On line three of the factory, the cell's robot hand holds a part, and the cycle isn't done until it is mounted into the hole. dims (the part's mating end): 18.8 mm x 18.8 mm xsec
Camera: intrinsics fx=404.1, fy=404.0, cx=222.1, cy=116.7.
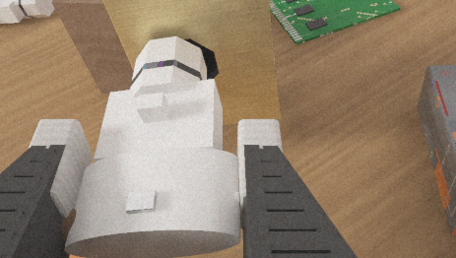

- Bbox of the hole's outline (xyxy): [149, 39, 218, 91]
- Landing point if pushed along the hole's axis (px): (172, 58)
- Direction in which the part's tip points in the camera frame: [0.00, -0.77, 0.64]
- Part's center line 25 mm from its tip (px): (164, 130)
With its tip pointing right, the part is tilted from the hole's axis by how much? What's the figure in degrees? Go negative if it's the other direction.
0
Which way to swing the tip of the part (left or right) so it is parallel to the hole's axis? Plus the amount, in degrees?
0°
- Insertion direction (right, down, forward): [0.00, -0.74, 0.68]
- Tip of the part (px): (172, 62)
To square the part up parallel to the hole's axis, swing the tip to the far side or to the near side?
Far side
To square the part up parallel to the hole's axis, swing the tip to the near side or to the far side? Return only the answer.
Far side
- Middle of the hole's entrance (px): (184, 67)
